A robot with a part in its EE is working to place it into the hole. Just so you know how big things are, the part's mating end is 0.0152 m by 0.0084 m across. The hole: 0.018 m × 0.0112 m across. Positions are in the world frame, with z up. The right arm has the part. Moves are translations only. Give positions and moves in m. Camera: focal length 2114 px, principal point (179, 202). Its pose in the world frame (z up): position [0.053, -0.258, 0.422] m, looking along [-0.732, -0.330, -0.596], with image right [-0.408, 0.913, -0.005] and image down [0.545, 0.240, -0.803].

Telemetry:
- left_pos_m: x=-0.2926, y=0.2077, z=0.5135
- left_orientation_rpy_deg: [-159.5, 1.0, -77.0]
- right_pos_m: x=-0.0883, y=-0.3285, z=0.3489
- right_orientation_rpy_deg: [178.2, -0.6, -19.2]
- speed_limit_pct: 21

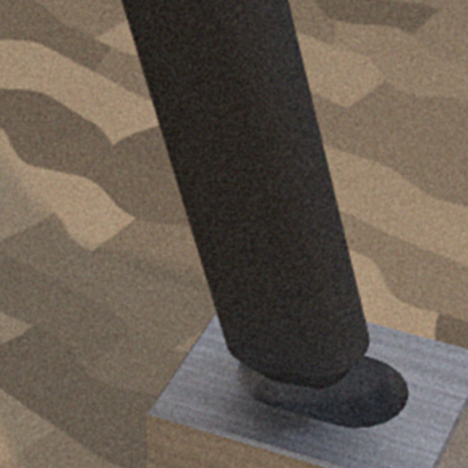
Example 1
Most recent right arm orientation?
[178.2, -0.6, -19.2]
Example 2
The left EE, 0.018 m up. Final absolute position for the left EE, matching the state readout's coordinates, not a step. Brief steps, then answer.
Now at x=-0.2926, y=0.2077, z=0.5135
Move by x=0.0000, y=0.0000, z=0.0180
x: -0.2926 + 0.0000 = -0.2926
y: 0.2077 + 0.0000 = 0.2077
z: 0.5135 + 0.0180 = 0.5315
So: x=-0.2926, y=0.2077, z=0.5315
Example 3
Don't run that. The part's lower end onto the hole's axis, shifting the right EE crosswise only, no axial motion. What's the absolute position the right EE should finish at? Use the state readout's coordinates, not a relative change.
x=-0.0885, y=-0.3266, z=0.3489
